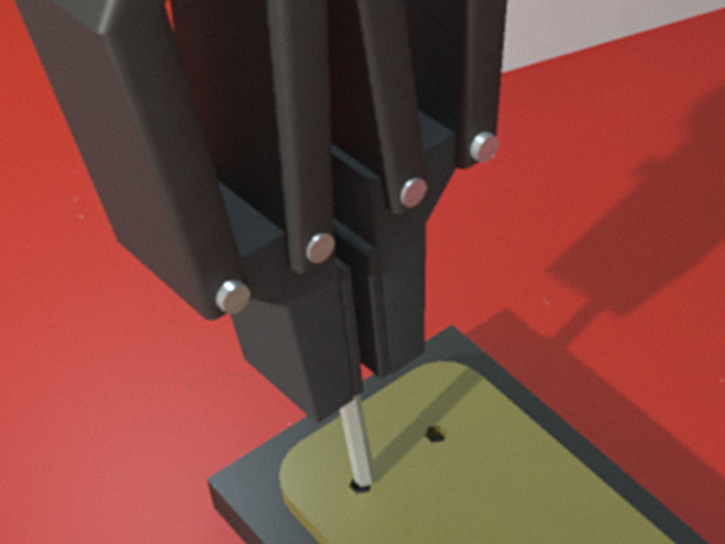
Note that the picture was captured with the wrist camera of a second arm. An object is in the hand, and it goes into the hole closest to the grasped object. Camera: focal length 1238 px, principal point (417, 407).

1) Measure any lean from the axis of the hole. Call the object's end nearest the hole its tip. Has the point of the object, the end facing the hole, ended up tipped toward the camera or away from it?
Toward the camera

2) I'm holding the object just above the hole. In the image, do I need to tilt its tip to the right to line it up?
No

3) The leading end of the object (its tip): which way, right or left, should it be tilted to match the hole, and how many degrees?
Left, 4°

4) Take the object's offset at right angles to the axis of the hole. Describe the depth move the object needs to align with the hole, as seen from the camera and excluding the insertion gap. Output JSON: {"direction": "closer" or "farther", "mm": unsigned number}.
{"direction": "closer", "mm": 1}

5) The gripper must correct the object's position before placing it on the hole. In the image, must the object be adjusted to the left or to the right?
To the left

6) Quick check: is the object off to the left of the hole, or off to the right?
It's off to the right.

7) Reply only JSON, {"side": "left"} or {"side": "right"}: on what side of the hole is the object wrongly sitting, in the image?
{"side": "right"}
